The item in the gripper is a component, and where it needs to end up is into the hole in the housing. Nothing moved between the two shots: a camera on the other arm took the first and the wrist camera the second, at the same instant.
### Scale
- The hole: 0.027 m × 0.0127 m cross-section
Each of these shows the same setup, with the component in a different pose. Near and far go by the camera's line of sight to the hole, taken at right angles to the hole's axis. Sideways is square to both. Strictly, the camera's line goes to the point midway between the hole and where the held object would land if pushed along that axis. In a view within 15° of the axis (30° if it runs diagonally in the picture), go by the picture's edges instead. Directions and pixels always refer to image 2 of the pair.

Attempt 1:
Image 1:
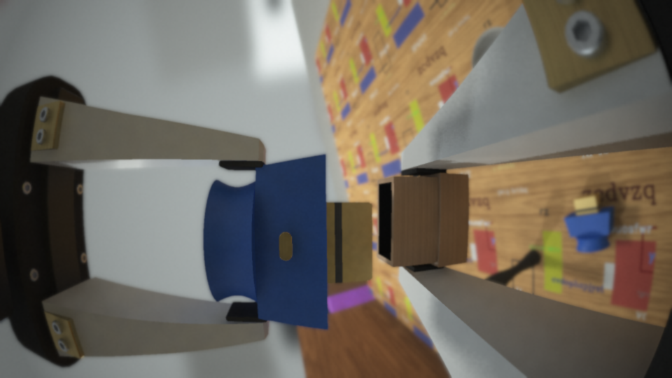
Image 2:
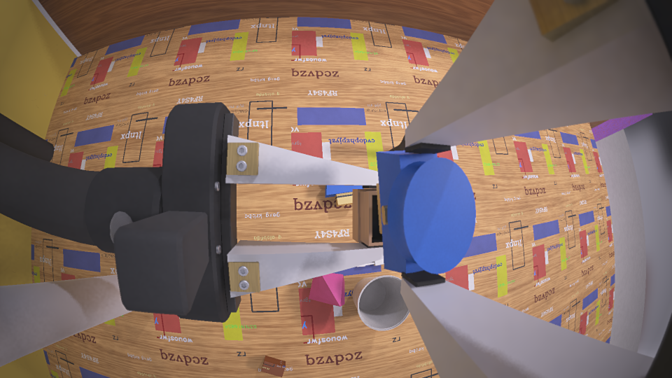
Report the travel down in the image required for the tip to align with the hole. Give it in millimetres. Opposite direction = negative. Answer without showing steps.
+7.0
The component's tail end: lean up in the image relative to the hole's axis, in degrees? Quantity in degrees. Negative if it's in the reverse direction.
0
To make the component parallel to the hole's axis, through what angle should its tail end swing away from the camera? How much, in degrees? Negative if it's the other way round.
0
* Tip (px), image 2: (388, 207)
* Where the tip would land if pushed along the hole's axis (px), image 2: (384, 206)
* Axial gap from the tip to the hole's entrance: 6.2 mm

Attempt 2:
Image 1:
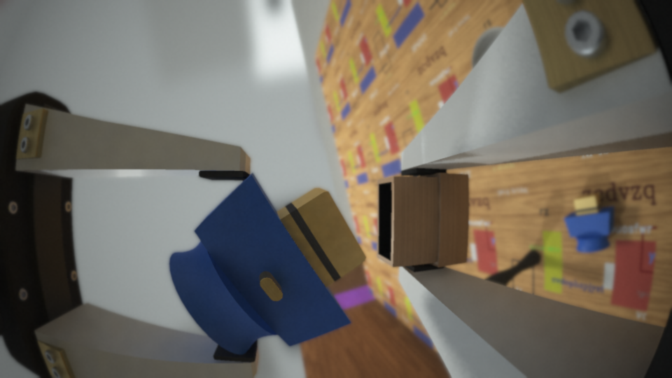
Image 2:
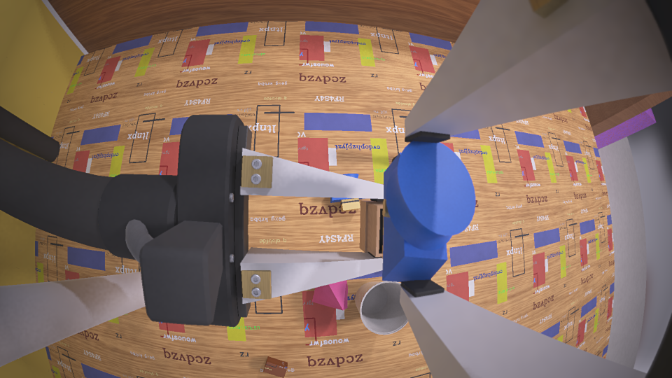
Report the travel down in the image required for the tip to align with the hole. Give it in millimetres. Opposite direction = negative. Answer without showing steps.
-2.0
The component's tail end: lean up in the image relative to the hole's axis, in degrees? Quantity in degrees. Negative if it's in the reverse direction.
+28
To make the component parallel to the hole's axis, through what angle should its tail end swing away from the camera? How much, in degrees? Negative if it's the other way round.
+16
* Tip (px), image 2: (393, 236)
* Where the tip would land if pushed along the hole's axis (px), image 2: (382, 231)
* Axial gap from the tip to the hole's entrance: 16.5 mm

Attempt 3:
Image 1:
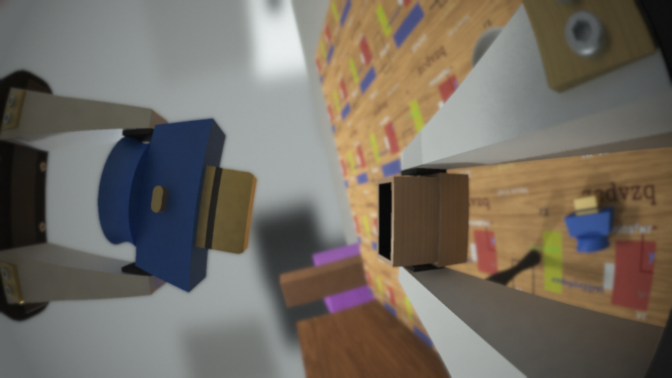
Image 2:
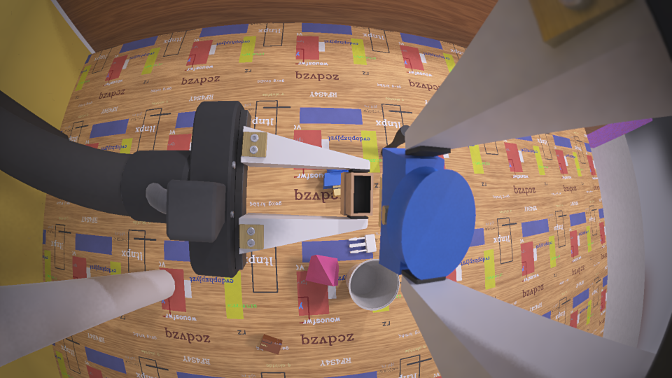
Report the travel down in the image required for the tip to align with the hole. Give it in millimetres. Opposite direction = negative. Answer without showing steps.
-2.4
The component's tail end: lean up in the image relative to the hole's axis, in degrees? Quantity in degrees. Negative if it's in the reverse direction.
-8
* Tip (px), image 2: (389, 201)
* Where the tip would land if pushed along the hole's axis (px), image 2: (364, 198)
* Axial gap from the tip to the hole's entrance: 47.2 mm

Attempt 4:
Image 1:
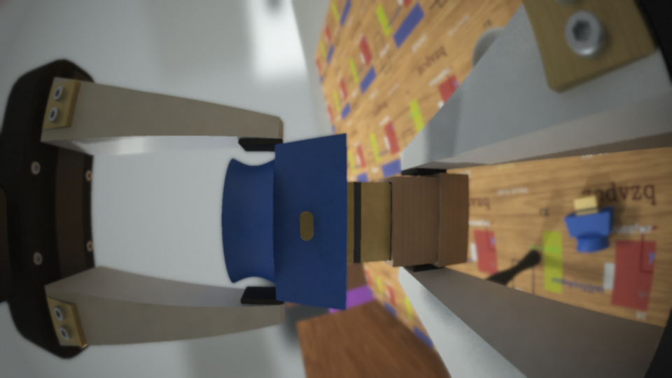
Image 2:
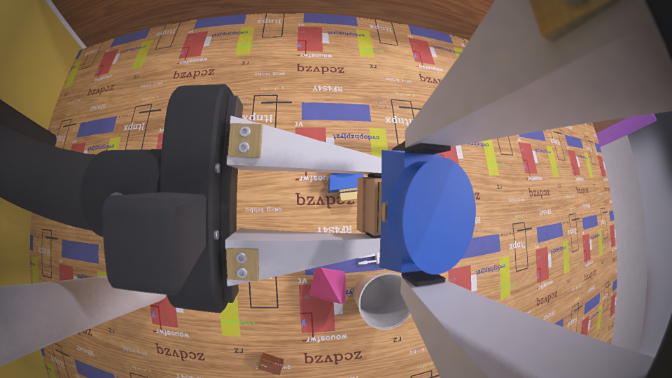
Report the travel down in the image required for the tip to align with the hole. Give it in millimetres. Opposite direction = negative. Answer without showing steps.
0.0
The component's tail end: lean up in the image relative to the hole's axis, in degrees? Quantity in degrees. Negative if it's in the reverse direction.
0
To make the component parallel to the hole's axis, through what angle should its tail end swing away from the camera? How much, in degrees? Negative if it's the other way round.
0
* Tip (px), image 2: (388, 207)
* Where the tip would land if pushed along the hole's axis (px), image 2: (388, 207)
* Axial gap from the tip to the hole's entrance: 0.2 mm
